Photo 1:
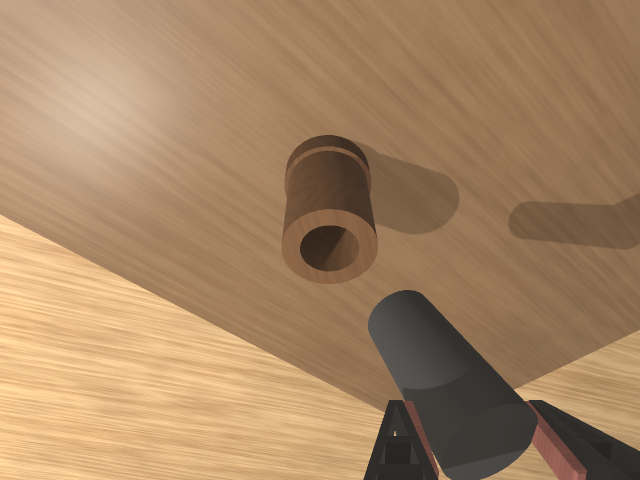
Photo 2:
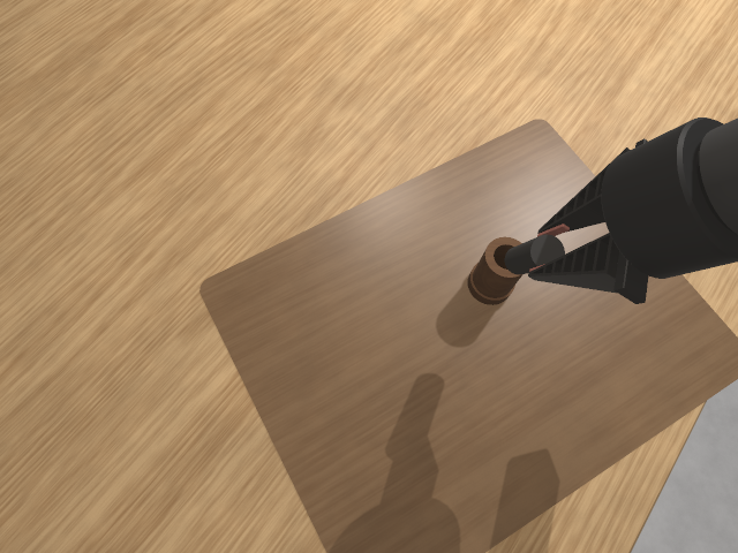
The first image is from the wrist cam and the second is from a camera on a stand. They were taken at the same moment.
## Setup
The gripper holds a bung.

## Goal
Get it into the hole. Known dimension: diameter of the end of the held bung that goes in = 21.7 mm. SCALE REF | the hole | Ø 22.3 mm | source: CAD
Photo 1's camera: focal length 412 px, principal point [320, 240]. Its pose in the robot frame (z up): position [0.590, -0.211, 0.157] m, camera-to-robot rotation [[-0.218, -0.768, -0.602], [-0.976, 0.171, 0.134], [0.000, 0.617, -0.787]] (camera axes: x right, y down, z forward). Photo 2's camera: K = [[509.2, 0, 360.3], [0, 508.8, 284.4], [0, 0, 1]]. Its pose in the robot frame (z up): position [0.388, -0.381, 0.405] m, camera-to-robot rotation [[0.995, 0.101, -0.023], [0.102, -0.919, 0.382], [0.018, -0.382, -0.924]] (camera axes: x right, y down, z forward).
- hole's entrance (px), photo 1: [329, 249]
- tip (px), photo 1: [399, 318]
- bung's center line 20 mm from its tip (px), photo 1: [432, 364]
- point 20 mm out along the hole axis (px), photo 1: [330, 287]
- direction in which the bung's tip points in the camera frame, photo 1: [-0.26, -0.43, 0.86]
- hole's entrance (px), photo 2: [507, 256]
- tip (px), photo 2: [518, 260]
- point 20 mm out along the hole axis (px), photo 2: [515, 245]
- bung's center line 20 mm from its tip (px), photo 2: [530, 257]
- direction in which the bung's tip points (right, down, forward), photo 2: [-0.12, 0.07, 0.99]
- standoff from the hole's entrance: 35.4 mm
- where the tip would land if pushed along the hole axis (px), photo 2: [504, 279]
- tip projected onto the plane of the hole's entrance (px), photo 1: [384, 245]
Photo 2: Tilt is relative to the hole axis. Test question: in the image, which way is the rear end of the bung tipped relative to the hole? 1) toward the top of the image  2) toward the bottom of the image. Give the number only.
2
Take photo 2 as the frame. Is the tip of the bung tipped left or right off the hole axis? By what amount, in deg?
5.8° left
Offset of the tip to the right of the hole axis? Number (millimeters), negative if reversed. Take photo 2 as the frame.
-4.7
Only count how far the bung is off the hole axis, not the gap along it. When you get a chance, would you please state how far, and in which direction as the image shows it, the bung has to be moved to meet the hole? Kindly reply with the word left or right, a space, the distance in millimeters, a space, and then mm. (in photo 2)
right 4.7 mm
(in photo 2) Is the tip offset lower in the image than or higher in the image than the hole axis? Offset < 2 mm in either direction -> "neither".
lower
